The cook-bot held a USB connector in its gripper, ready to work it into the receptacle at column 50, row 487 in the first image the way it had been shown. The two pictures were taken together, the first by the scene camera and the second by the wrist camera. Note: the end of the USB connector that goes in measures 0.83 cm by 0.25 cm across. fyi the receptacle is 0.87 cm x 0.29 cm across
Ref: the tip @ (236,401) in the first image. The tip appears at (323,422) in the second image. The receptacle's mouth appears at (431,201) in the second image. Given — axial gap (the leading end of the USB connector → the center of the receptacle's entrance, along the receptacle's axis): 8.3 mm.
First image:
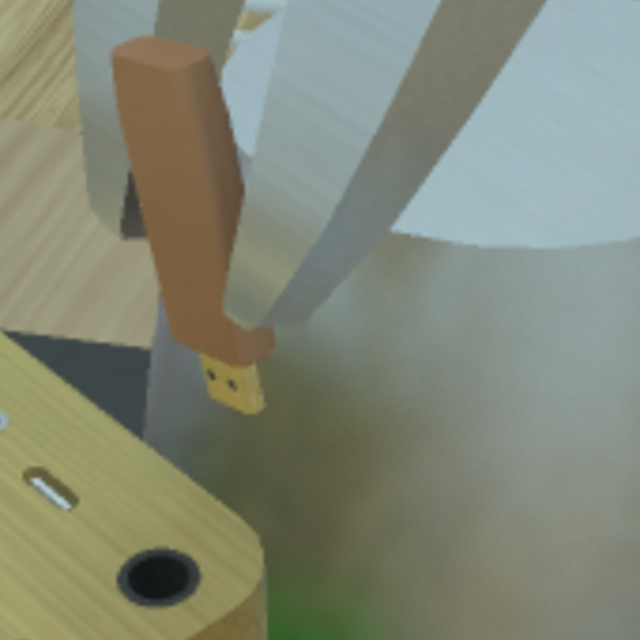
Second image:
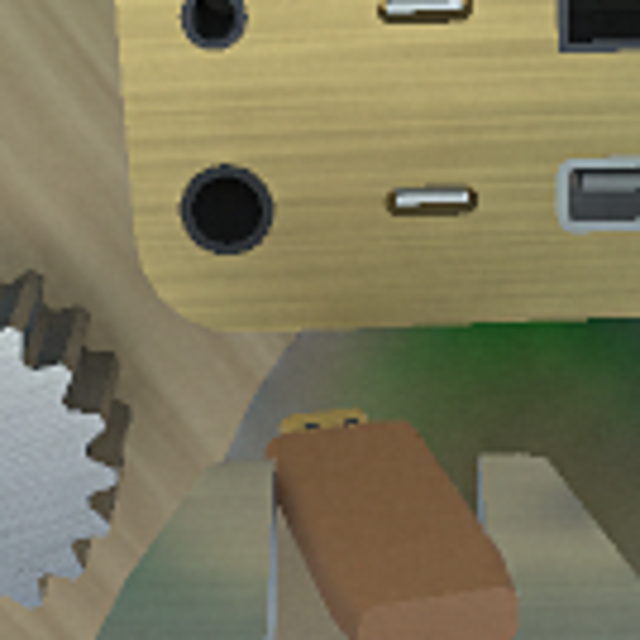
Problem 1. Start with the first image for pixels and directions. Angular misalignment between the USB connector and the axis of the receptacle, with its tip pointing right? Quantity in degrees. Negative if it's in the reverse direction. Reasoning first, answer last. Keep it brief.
Tip at (236,401)
30 mm back along its center line: (177,134)
If it were straight, that would be at (224,156)
The difference has a component of 42.3 px left
At about 10.37 px/mm, that's 42.3 / 10.37 = 4.1 mm
Its back end leans asin(4.1 / 30) = 8° that way, so its tip points right
Answer: 8
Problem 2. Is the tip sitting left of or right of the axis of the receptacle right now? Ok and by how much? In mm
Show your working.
Tip at (236,401), receptacle at (50,487)
Gap along the axis ≈ 8.3 mm
Pushed straight in, it lands at (239,460)
Its miss has a component of 190.9 px right
Scale that way ≈ 9.1 px/mm
Offset = 190.9 / 9.1 = 21.0 mm
Answer: 21.0 mm right
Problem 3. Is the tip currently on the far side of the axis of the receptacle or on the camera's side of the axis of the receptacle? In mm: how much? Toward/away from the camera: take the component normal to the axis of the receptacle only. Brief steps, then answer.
The first image: tip at (236,401), receptacle at (50,487)
The second image: tip at (323,422), receptacle at (431,201)
Let g be the gap along the axis, d the offset away from the first image's camera, and s the offset to the right in the first image
s ≈ 21.0 mm
In the first image it looks 6.2 mm out along the axis: 0.75 g + 0.66 d - 0.04 s = 6.2
In the second image it looks -12.5 mm across the axis (right is positive): 0.76 d - 0.65 s = -12.5
Solving: g = 8.1 mm, d = 1.5 mm
Answer: 1.5 mm to the far side
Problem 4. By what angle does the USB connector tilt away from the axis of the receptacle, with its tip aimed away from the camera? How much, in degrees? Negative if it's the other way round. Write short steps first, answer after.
If it were straight, the USB connector would be seen about 50° from end-on
It's seen about 62° from end-on
Its back end leans 62 - 50 = 12° away from the camera, so its tip points towards the camera
Answer: -12
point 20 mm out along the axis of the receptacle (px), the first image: (28,341)
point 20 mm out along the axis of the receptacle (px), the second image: (441,272)
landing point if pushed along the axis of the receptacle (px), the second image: (324,387)
